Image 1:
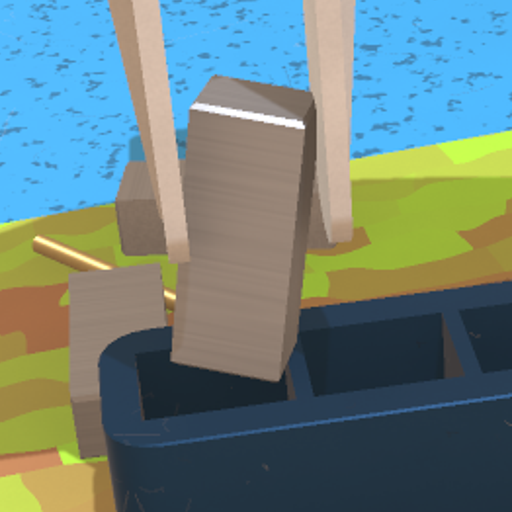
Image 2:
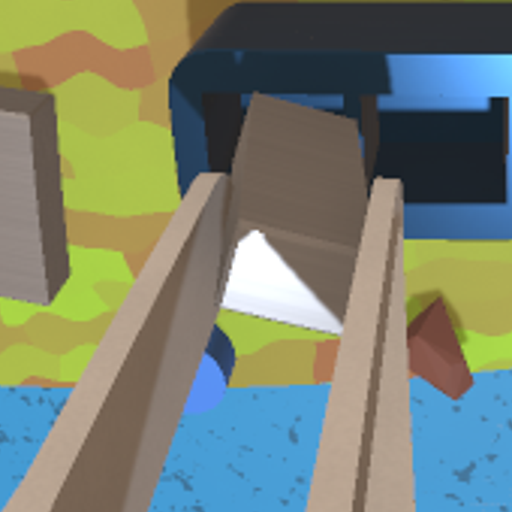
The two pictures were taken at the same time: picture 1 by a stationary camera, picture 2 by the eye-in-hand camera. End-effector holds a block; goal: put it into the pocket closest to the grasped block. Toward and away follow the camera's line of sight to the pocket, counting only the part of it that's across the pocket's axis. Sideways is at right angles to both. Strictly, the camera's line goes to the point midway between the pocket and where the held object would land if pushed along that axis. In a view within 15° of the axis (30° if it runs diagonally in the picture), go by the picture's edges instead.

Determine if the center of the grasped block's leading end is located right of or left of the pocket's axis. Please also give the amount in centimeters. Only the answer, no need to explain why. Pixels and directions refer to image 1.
Right, 0.40 cm
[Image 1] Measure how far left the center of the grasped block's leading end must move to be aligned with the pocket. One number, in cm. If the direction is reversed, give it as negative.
+0.40
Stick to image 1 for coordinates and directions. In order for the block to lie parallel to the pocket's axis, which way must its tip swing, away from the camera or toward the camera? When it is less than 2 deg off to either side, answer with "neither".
neither
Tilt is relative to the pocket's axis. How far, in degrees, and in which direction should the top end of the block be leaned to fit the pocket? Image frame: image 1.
10° to the left
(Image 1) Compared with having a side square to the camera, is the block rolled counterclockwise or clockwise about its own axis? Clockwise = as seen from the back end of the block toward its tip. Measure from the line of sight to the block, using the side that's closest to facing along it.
Clockwise
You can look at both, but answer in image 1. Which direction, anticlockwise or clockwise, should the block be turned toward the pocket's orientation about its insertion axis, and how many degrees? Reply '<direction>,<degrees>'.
anticlockwise,19
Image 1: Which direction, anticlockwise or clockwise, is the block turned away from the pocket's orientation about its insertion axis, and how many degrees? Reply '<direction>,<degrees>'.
clockwise,19
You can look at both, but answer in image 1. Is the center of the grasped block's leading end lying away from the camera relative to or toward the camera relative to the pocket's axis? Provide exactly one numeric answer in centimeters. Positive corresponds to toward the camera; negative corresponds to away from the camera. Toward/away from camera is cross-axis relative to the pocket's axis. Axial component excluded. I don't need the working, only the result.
-0.29
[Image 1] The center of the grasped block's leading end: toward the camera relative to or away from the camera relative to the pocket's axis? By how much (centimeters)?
Away, 0.29 cm
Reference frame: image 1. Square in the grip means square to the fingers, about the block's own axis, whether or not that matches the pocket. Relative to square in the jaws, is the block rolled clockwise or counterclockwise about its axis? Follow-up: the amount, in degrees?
Clockwise, 19 deg
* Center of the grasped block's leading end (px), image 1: (234, 355)
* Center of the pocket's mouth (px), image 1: (213, 375)
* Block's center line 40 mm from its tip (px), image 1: (252, 150)
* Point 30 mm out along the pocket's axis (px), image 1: (195, 227)
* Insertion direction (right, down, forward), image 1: [0.04, 0.86, 0.51]
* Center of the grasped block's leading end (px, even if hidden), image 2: (294, 140)
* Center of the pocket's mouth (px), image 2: (275, 148)
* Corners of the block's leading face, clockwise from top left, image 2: (256, 95), (350, 121), (330, 183), (238, 158)
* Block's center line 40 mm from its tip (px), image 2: (294, 249)
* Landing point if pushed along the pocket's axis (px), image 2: (295, 135)
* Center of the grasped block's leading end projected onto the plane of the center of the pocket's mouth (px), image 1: (235, 364)
